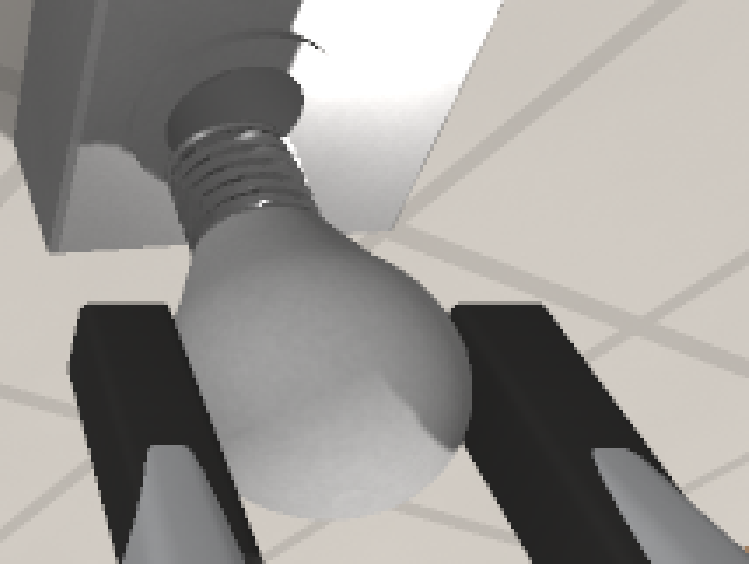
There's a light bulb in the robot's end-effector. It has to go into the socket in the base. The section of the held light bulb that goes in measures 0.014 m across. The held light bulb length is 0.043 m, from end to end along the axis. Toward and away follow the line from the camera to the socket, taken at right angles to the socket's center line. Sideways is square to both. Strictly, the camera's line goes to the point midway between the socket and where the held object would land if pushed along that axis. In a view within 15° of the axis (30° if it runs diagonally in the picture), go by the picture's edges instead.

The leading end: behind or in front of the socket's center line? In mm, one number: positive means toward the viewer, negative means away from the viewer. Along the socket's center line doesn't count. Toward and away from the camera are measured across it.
-5
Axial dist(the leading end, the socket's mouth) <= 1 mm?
yes
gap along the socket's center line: 1 mm
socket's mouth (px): (234, 118)
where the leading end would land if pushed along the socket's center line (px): (225, 156)
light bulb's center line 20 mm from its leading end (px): (277, 295)
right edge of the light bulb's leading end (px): (287, 137)
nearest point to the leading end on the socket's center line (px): (236, 122)
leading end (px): (227, 160)
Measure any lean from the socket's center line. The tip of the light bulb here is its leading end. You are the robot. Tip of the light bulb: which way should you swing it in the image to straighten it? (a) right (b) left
b
